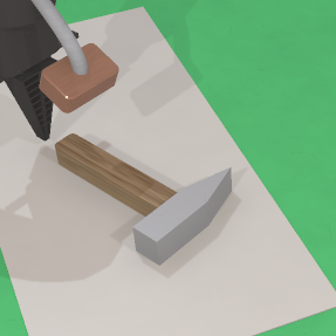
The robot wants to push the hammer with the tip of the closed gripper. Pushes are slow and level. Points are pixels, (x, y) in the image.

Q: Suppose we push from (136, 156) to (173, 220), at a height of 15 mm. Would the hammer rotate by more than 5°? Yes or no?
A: Yes
